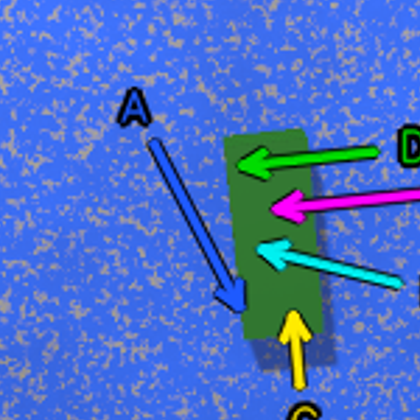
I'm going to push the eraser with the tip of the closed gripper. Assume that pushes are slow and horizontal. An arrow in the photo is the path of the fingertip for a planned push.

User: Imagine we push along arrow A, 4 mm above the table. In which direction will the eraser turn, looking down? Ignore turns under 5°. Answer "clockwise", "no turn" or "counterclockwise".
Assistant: counterclockwise
